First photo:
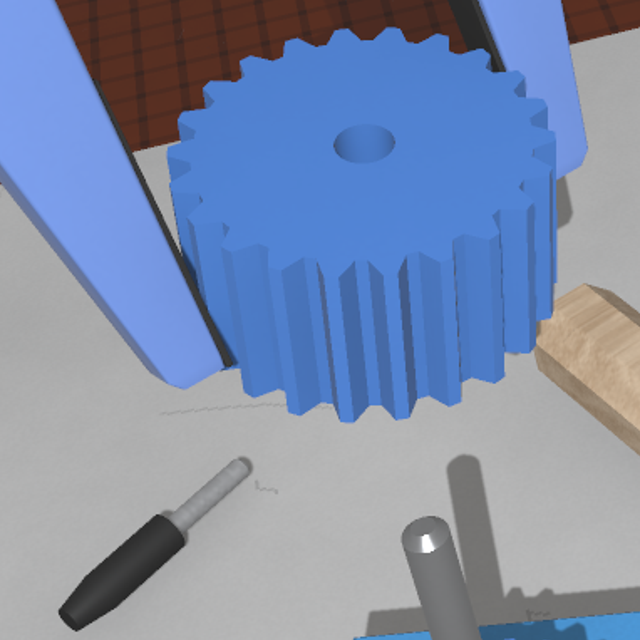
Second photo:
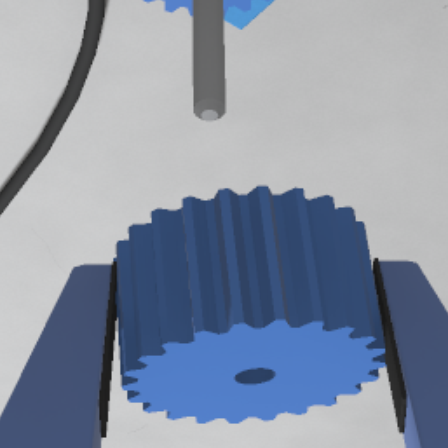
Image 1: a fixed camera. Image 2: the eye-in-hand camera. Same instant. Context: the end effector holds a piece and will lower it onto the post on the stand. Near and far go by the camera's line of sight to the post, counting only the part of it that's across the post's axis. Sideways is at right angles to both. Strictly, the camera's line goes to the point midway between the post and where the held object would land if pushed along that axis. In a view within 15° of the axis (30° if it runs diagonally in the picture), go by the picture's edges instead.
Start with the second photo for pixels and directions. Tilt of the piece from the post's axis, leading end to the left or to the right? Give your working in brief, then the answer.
Leading end at (240, 249)
20 mm back along its center line: (254, 370)
If it were straight, that would be at (243, 361)
The difference has a component of 10.7 px to the right
At about 6.84 px/mm, that's 10.7 / 6.84 = 1.6 mm
Its back end leans asin(1.6 / 20) = 5° that way, so its leading end points to the left
=> left
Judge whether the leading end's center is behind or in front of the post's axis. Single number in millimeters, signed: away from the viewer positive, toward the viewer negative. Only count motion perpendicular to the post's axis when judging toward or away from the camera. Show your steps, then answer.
The second photo: leading end at (240, 249), post at (209, 115)
The first photo: leading end at (377, 287), post at (423, 526)
Let g be the gap along the axis, d the offset away from the second photo's camera, and s the offset to the right in the second photo
s ≈ 4.5 mm
In the second photo it looks 20.8 mm out along the axis: 0.74 g + 0.67 d - 0.01 s = 20.8
In the first photo it looks 26.4 mm out along the axis: 0.7 g - 0.66 d + 0.26 s = 26.4
Solving: g = 32.0 mm, d = -4.3 mm
=> -4.3
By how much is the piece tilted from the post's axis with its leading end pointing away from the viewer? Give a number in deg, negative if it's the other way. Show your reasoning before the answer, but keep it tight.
If it were straight, the piece would be seen about 54° from end-on
It's seen about 63° from end-on
Its back end leans 63 - 54 = 9° away from the viewer, so its leading end points toward the viewer
=> -9
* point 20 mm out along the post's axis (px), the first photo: (386, 404)
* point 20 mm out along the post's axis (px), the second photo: (211, 206)
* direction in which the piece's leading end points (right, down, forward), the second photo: [-0.10, -0.85, 0.51]
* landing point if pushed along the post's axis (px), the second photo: (235, 98)
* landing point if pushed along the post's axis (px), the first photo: (434, 487)
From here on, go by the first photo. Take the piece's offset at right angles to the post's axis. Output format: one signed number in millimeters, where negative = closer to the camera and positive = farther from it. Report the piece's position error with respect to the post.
5.6
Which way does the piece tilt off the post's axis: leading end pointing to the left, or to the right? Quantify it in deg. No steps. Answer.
7 deg left
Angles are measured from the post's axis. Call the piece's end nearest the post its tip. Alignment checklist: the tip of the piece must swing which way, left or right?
right
